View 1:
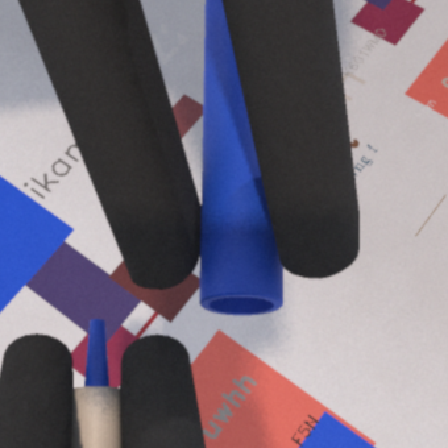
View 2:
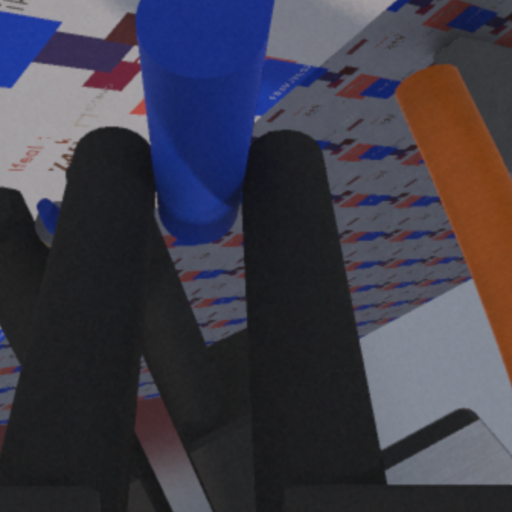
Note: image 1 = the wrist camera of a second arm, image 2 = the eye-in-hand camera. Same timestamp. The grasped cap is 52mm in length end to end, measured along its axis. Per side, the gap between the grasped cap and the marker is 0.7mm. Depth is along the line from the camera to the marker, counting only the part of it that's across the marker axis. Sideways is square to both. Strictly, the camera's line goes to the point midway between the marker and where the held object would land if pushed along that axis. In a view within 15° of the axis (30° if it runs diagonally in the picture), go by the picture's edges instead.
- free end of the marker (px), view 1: (97, 320)
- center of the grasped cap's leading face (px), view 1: (241, 305)
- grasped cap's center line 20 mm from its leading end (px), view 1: (241, 177)
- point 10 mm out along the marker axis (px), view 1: (98, 257)
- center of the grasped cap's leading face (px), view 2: (198, 205)
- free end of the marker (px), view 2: (44, 206)
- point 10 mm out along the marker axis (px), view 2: (30, 187)
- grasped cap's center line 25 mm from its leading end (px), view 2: (199, 138)
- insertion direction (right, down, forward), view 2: [-0.03, 0.40, 0.92]
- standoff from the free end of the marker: 1 mm
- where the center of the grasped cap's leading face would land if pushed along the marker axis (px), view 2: (198, 206)
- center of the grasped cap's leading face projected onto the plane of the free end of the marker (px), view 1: (241, 309)

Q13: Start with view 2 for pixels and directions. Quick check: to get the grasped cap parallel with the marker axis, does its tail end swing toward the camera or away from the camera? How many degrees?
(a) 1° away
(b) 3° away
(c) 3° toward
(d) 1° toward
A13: c

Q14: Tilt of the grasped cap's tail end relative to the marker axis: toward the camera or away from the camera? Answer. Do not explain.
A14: away

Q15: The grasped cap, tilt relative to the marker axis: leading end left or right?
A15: left

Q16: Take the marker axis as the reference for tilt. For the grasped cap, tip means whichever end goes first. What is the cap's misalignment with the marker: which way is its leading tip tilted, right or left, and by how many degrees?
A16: Left, 3 degrees
